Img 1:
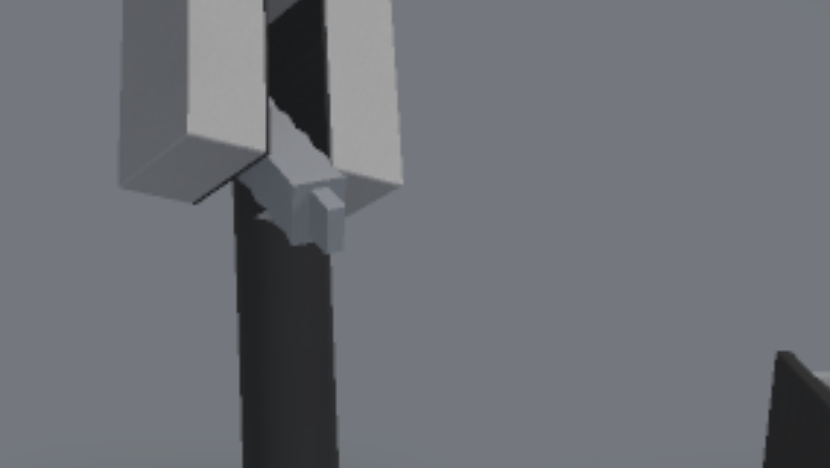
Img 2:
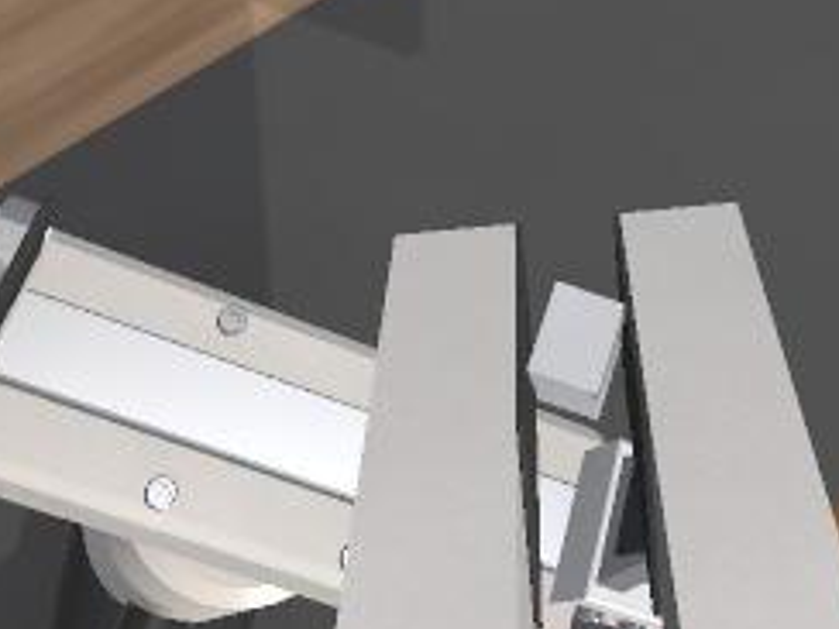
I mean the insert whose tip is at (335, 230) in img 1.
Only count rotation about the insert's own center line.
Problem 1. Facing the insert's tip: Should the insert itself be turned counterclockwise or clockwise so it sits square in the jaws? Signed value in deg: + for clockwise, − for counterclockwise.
23
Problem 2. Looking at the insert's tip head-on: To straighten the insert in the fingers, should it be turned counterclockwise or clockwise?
Clockwise
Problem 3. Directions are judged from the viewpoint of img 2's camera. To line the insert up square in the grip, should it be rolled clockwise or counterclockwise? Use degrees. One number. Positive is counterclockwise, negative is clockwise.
23
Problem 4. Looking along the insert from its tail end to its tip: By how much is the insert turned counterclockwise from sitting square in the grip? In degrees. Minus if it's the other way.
-23
